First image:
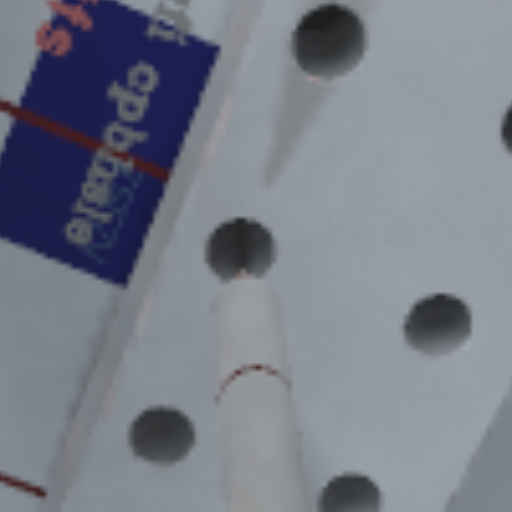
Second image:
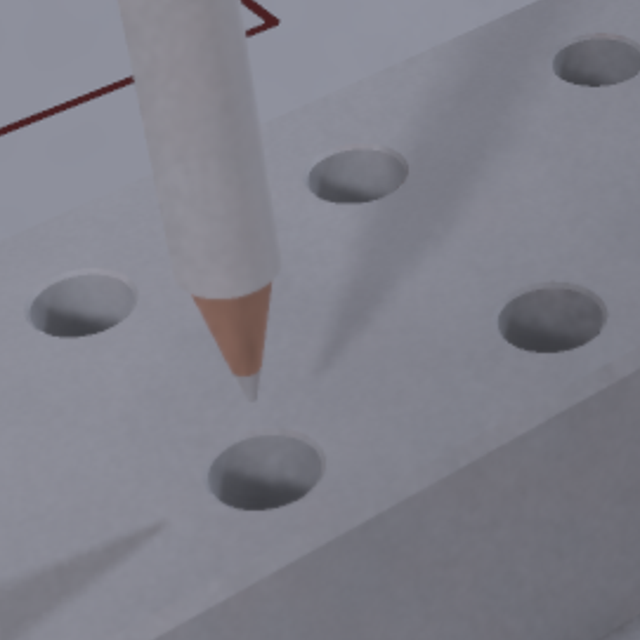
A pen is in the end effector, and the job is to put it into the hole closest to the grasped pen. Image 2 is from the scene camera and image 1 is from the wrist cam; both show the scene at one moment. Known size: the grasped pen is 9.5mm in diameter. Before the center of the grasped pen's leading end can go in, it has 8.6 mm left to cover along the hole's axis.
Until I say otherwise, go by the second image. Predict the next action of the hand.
It's lined up and straight, so push it straight in.
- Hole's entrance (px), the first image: [240, 252]
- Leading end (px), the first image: [242, 271]
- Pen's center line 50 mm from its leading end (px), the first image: [255, 404]
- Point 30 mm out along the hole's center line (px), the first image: [247, 322]
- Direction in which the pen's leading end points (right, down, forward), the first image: [0.00, -0.52, 0.85]
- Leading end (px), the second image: [251, 398]
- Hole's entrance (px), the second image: [264, 468]
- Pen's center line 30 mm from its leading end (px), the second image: [202, 125]
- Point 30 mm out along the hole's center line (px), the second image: [217, 209]
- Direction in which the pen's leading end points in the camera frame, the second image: [0.03, 0.76, 0.65]
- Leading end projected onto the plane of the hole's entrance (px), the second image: [264, 468]
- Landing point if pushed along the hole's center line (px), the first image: [241, 253]
